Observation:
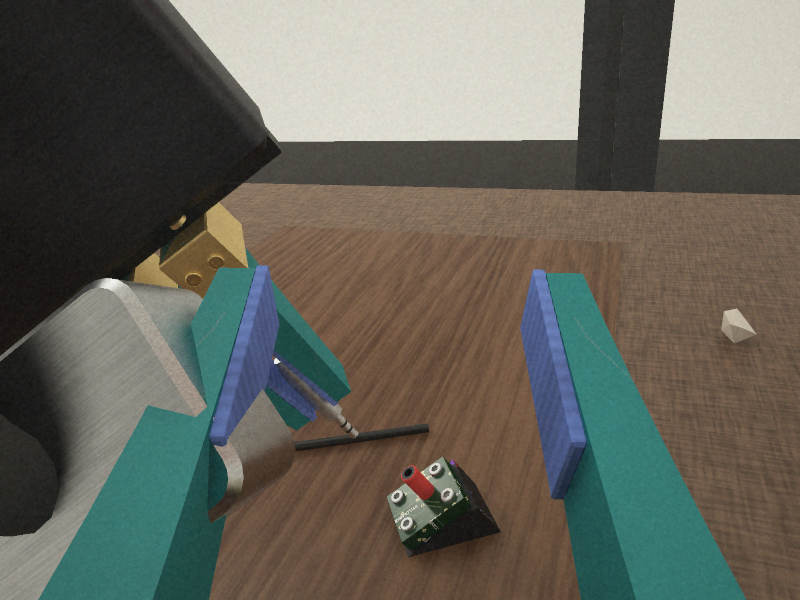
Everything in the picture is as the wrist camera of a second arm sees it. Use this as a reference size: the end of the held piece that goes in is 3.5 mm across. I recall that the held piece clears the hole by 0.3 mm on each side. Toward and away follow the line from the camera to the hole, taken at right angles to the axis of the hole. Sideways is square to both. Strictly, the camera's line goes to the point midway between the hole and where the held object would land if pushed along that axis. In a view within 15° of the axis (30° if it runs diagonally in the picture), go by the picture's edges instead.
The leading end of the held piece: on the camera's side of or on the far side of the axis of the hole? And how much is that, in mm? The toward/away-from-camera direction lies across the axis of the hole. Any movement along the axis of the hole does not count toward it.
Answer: Camera's side, 7.1 mm
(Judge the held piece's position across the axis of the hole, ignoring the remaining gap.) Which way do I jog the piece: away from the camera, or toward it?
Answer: away
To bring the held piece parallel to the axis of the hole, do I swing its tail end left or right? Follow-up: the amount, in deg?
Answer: 0°
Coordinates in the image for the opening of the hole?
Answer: (408, 472)
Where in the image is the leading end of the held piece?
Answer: (355, 435)
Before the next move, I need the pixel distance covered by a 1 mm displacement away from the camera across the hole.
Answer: 1.6
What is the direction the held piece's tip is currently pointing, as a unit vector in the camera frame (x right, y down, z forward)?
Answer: [0.54, 0.69, 0.48]
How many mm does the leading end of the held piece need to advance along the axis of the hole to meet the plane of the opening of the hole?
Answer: 38.1 mm
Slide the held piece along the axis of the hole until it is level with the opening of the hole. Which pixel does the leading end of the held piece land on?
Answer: (408, 489)
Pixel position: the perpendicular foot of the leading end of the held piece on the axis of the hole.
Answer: (356, 419)
